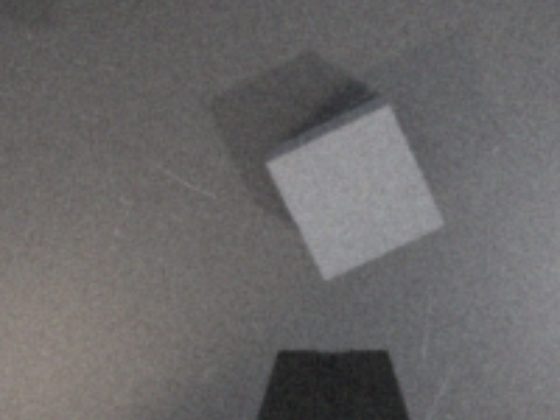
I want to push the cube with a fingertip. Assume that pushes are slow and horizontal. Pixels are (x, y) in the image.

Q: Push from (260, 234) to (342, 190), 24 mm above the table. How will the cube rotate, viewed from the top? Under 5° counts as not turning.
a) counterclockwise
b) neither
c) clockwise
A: b
